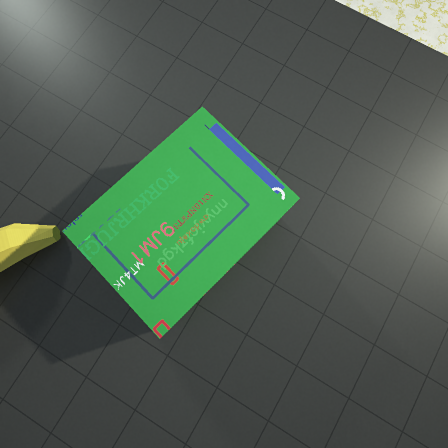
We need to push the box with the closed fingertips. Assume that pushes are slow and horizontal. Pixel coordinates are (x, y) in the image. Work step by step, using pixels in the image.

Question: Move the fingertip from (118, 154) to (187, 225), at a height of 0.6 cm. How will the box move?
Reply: Center of mass: (188, 223)
The line of the push goes through the center of mass.
That leaves almost no lever to turn it.
Answer: It slides along with almost no turn.
